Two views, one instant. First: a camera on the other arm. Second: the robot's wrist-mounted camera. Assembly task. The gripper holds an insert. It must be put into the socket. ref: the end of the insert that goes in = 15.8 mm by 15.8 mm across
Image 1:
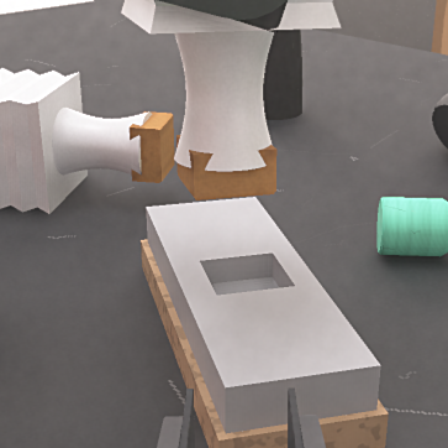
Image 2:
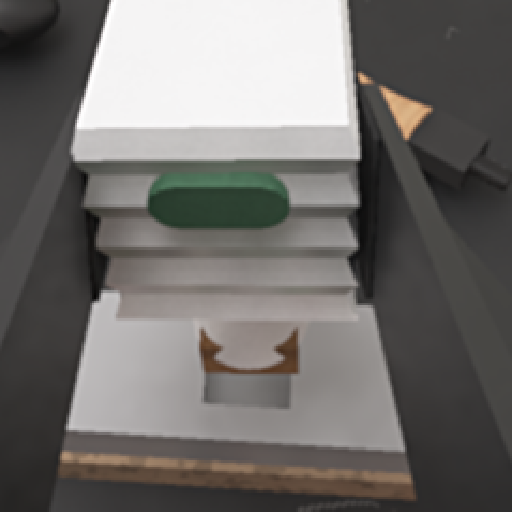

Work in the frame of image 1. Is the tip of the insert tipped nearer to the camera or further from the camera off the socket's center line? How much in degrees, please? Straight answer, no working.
nearer, 4.3°
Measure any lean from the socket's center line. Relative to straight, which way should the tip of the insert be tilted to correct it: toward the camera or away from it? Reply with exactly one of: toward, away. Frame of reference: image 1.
away
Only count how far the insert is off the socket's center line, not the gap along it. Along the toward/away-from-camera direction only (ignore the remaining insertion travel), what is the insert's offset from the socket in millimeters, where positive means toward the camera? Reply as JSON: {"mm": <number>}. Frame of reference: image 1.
{"mm": 2.0}
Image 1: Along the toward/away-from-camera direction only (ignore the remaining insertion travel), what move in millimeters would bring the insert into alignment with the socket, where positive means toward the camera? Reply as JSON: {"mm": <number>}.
{"mm": -2.0}
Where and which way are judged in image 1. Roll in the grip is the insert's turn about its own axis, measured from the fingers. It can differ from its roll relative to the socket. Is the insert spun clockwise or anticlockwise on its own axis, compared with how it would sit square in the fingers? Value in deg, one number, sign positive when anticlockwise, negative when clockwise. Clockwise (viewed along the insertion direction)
-3.8
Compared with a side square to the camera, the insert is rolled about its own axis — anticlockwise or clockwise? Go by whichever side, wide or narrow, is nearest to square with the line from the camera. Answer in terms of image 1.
anticlockwise
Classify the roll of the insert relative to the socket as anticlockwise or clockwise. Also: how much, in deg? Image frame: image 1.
anticlockwise, 0.5°
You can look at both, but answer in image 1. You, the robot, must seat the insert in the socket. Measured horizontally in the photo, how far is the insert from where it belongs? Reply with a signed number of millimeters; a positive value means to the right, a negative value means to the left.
-4.1 mm
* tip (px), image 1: (225, 186)
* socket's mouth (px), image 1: (246, 273)
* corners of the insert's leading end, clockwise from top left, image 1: (179, 178), (252, 173), (273, 194), (196, 200)
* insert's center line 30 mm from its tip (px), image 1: (224, 26)
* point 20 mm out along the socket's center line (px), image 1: (246, 181)
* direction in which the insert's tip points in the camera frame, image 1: [0.00, 0.92, 0.40]
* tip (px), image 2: (253, 331)
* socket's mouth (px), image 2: (248, 363)
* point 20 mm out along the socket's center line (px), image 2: (249, 306)
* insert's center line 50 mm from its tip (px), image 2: (230, 133)
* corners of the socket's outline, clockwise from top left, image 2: (210, 320), (290, 325), (289, 408), (202, 403)
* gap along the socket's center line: 19.8 mm
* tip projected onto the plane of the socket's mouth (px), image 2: (252, 386)
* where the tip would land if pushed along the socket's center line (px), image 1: (226, 277)
